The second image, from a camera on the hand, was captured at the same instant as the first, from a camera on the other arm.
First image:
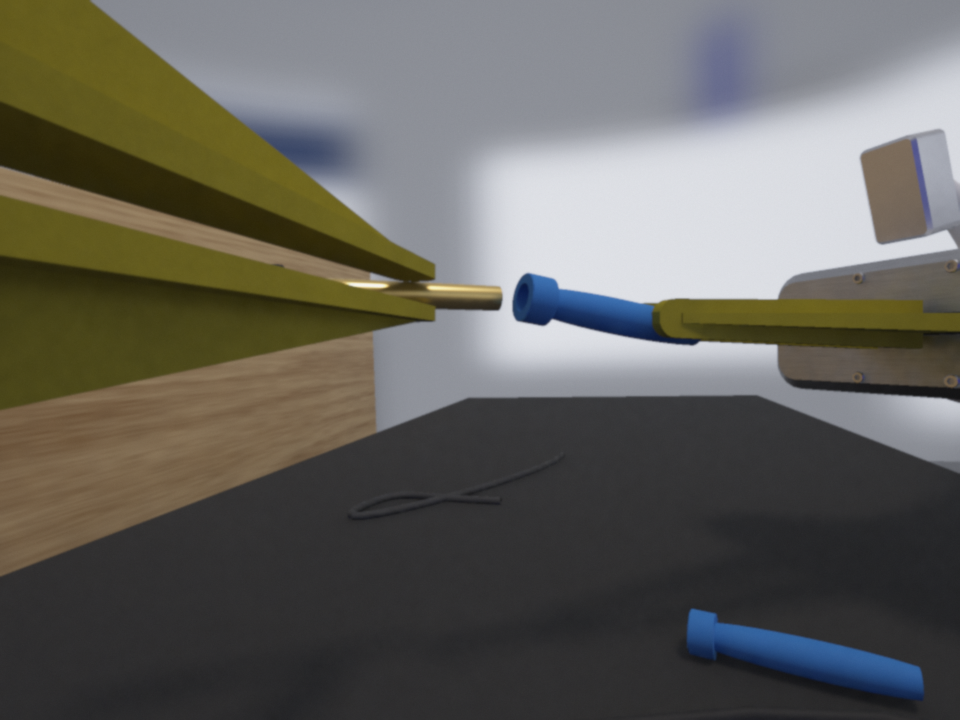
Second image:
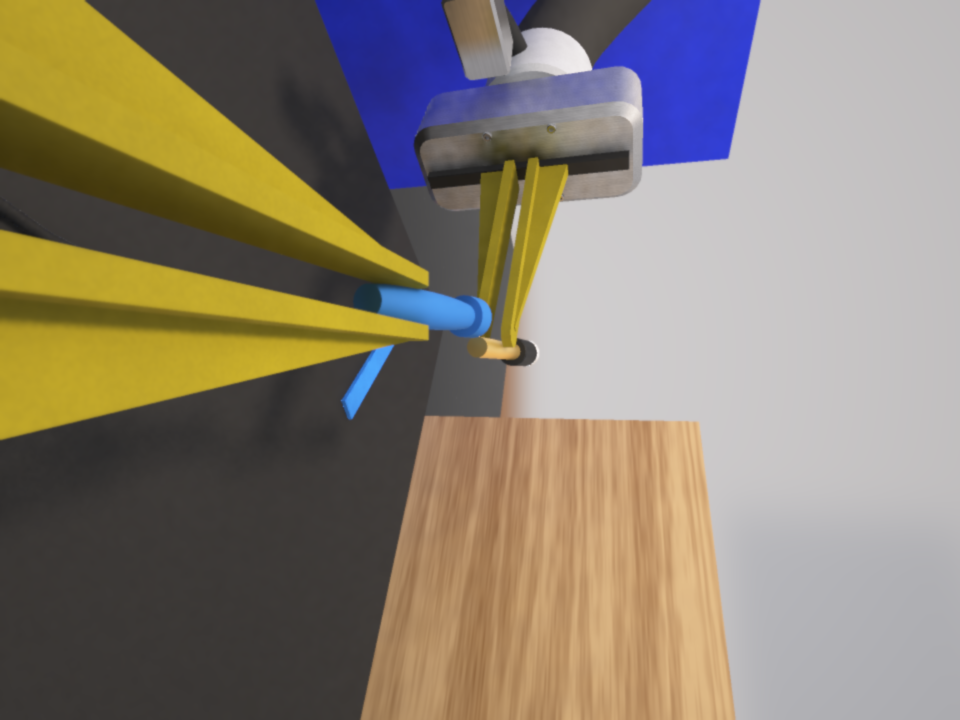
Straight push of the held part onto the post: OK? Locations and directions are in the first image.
No. Tilt the held part's tail end 8.7 degrees toward the top of the picture, pivoting on its leading end. Shift the held part 0.0007 m toward the bottom of the picture and 0.0106 m further from the camera. Then slide it straight on.
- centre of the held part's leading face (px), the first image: (522, 297)
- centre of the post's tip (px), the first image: (498, 298)
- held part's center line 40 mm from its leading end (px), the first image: (634, 320)
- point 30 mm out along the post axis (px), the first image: (582, 301)
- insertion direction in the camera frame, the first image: [-0.94, 0.00, -0.33]
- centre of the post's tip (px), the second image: (477, 347)
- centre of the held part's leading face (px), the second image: (473, 317)
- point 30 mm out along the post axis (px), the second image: (451, 343)
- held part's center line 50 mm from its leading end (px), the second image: (397, 305)
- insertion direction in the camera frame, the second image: [0.27, 0.02, 0.96]
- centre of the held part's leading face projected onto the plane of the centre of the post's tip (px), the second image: (475, 318)
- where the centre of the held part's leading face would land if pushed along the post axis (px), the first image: (511, 296)

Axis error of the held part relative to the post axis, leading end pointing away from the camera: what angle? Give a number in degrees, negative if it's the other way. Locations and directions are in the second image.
-8.2

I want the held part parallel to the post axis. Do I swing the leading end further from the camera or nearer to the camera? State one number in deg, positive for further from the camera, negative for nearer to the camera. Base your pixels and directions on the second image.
8.2

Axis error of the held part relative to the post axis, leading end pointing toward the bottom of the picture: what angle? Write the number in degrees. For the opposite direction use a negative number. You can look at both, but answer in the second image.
-2.8

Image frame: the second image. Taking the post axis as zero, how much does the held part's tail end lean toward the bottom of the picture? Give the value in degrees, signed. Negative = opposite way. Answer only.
2.8
